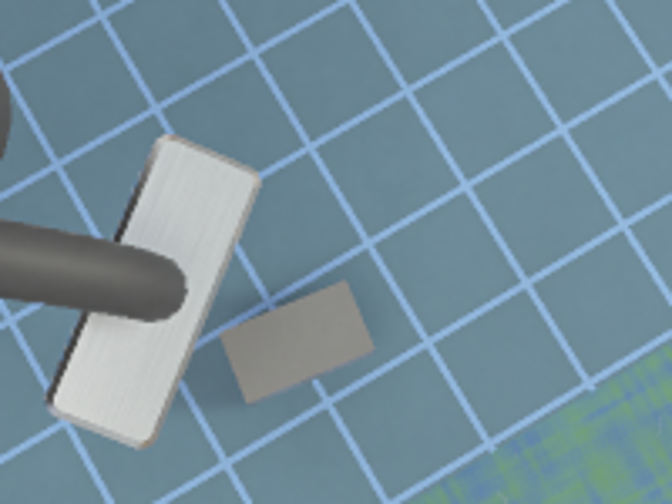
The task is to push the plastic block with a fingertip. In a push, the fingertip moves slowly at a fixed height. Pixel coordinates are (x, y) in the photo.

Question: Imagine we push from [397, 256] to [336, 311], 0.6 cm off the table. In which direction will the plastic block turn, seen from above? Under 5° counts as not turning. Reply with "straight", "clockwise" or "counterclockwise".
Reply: straight
